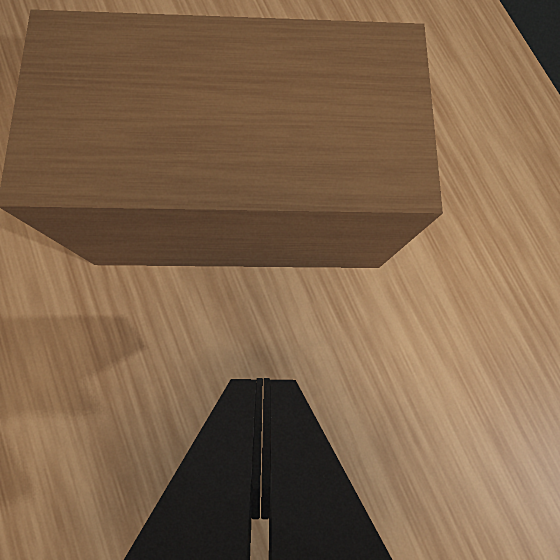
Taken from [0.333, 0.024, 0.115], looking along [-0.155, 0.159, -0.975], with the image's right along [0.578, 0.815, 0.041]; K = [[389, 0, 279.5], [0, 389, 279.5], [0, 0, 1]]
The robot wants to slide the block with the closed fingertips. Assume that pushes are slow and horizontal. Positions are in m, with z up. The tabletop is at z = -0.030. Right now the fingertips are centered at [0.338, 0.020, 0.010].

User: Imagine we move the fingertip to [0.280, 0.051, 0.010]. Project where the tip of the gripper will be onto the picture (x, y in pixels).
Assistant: [237, 160]

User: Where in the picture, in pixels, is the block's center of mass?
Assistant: [235, 161]

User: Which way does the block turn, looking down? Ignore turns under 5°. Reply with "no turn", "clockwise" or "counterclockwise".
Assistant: no turn

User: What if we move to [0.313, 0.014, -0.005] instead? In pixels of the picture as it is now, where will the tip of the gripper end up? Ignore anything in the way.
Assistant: [198, 331]

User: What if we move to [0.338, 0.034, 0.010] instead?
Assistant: [305, 360]
